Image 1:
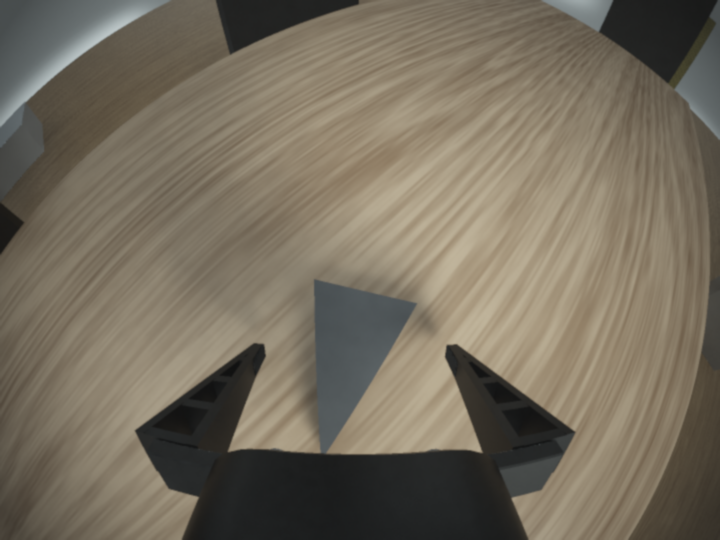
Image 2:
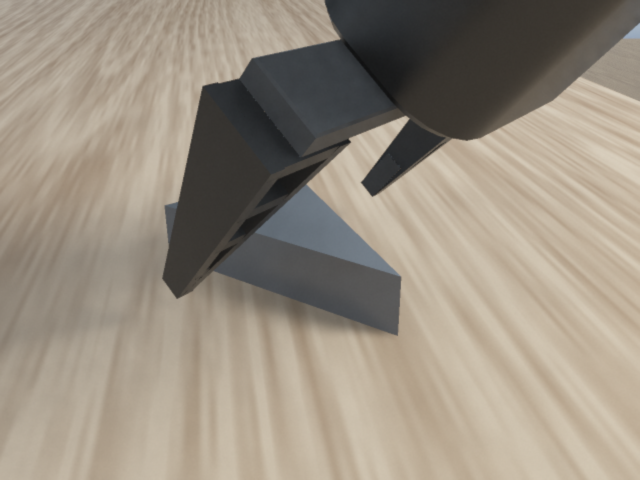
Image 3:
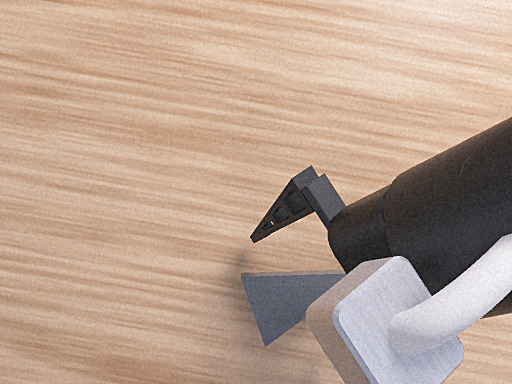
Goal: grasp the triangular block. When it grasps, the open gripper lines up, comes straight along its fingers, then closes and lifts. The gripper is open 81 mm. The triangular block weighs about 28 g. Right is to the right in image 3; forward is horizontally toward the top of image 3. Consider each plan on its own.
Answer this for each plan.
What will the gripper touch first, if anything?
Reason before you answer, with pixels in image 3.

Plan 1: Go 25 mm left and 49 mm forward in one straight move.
Path of the gripper's tip: (290, 293) to (252, 218)
Height above the table: 11 mm to 11 mm
After 24 mm, a finger hits the triangular block at (305, 315).
Answer: The triangular block

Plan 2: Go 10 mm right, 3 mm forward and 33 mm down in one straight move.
Path of the gripper's tip: (290, 293) to (301, 280)
Height above the table: 11 mm to -22 mm
After 10 mm, a finger hits the table at (330, 338).
Answer: The table

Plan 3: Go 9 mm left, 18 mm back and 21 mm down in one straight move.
Path of the gripper's tip: (290, 293) to (275, 314)
Height above the table: 11 mm to -9 mm
After 13 mm, a finger hits the table at (320, 351).
Answer: The table
